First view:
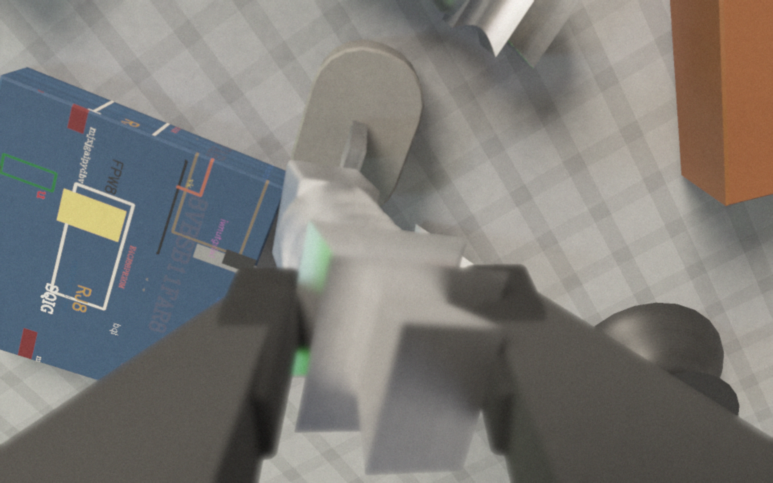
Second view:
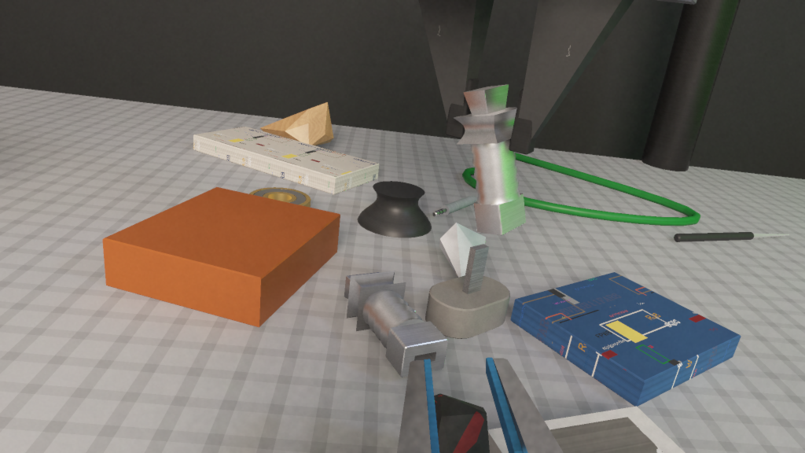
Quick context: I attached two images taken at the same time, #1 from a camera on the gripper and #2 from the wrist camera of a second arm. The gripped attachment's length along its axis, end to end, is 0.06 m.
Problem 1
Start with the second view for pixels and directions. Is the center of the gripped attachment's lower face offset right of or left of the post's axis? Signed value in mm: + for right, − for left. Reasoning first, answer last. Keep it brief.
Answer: Leading end at (501, 227), post at (479, 246)
Gap along the axis ≈ 9.8 mm
Pushed straight on, it lands at (497, 248)
Its miss has a component of 17.9 px right
Scale that way ≈ 2.28 px/mm
Offset = 17.9 / 2.28 = 7.9 mm
Answer: +7.9
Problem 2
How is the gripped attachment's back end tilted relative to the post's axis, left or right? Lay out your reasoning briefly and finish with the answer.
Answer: Leading end at (501, 227)
50 mm back along its center line: (488, 113)
If it were straight, that would be at (524, 114)
The difference has a component of 35.3 px left
At about 2.46 px/mm, that's 35.3 / 2.46 = 14.3 mm
Its back end leans asin(14.3 / 50) = 17° that way, so its leading end points right
Answer: left
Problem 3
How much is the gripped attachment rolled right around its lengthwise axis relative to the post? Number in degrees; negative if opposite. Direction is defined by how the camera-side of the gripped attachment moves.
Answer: +6
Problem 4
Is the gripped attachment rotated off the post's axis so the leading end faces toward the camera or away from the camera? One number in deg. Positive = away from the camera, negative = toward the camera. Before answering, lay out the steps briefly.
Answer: If it were straight, the gripped attachment would be seen about 70° from end-on
It's seen about 73° from end-on
Its back end leans 73 - 70 = 3° away from the camera, so its leading end points toward the camera
Answer: -3
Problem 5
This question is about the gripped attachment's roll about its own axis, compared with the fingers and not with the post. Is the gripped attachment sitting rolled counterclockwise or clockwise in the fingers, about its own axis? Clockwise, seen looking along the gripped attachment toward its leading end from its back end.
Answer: clockwise
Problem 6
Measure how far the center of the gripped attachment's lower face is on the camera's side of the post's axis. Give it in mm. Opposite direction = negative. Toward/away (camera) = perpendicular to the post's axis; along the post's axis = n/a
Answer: -2.9
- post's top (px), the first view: (351, 169)
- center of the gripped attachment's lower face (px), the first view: (315, 213)
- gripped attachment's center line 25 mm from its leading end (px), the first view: (347, 264)
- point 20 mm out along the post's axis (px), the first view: (346, 206)
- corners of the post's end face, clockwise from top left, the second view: (470, 247), (483, 243), (489, 246), (475, 250)
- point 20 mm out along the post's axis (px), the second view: (487, 204)
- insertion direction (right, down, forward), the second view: [-0.12, 0.92, 0.36]
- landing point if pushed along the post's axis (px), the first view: (319, 194)
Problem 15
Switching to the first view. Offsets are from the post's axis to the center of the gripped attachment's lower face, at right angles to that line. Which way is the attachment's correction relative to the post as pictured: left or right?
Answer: Right
